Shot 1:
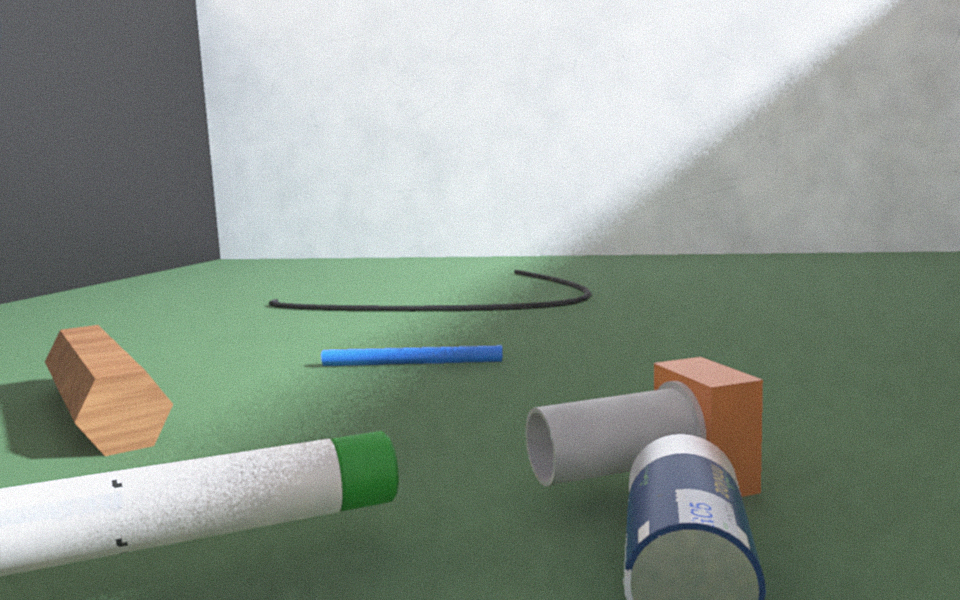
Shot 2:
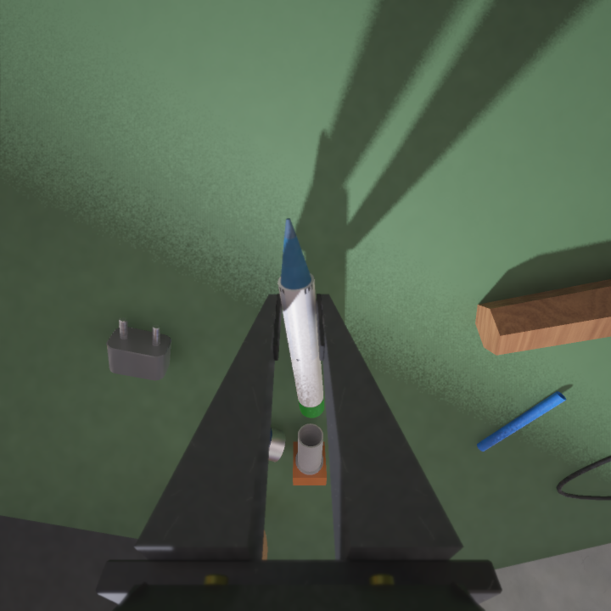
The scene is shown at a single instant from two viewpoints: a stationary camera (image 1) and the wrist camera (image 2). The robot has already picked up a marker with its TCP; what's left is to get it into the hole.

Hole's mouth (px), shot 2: [310, 435]
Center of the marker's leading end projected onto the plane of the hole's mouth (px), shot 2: [310, 436]
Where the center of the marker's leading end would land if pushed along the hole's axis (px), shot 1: [539, 442]
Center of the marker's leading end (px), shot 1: [389, 465]
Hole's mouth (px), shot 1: [539, 446]
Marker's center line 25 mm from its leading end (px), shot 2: [309, 386]
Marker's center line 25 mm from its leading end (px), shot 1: [289, 482]
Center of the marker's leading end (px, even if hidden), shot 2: [312, 407]
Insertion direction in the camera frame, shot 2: [0.00, 0.77, 0.64]
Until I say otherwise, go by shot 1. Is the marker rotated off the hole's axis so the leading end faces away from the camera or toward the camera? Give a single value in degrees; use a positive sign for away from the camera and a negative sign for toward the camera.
6
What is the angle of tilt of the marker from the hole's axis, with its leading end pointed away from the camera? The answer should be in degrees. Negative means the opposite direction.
6
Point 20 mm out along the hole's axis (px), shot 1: [469, 457]
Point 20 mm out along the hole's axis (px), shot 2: [311, 421]
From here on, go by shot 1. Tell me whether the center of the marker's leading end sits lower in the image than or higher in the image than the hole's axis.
Higher
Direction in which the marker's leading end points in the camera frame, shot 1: [0.91, -0.08, 0.40]
